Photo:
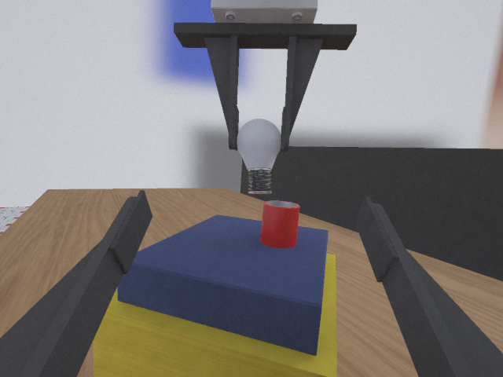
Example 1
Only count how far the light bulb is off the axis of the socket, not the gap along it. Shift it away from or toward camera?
Toward

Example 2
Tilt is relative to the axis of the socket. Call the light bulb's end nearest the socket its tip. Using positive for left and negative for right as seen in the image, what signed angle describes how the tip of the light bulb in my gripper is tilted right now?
-6°

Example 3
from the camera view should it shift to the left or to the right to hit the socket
to the right

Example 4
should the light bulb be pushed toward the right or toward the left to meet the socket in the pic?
toward the right

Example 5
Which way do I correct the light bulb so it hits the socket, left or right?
right

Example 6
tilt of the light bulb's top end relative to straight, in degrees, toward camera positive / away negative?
-11°

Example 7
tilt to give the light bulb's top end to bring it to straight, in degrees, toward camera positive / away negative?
+11°
